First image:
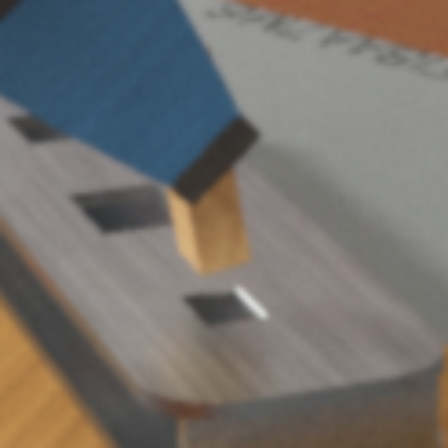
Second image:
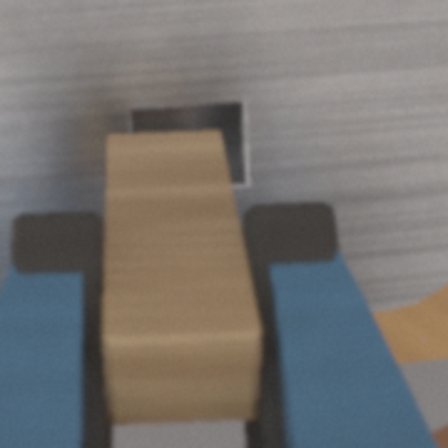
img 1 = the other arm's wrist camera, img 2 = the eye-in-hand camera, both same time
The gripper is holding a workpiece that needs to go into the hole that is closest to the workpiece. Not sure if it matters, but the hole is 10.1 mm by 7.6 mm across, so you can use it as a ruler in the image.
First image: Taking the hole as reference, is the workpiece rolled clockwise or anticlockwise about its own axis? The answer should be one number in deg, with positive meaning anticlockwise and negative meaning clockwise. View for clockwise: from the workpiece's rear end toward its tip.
-1
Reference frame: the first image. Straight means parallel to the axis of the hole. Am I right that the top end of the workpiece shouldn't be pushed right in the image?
No
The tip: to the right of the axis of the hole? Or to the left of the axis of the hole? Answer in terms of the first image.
left
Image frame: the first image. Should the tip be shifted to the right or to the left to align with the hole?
right
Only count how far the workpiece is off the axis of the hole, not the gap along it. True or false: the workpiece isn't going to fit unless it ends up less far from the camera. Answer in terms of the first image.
True
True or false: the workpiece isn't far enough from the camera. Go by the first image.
False
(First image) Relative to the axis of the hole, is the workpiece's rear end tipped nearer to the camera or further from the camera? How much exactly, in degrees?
nearer, 1°
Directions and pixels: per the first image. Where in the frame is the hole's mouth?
(222, 306)
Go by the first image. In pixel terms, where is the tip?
(215, 258)
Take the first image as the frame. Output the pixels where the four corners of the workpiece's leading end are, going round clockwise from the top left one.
(184, 255), (227, 242), (247, 262), (204, 275)
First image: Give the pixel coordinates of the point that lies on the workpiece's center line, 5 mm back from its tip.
(208, 223)
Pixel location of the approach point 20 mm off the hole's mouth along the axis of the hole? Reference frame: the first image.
(220, 160)
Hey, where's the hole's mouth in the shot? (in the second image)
(189, 148)
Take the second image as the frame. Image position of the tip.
(164, 167)
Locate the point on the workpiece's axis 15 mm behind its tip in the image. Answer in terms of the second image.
(172, 259)
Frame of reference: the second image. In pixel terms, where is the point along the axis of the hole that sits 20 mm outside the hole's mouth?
(213, 222)
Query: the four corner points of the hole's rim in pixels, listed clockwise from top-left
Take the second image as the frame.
(130, 110), (243, 102), (247, 184), (136, 193)
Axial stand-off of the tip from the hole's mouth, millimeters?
5.7 mm
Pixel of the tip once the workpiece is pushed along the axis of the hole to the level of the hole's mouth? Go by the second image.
(160, 149)
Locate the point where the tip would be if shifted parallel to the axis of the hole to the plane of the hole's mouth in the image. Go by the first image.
(216, 299)
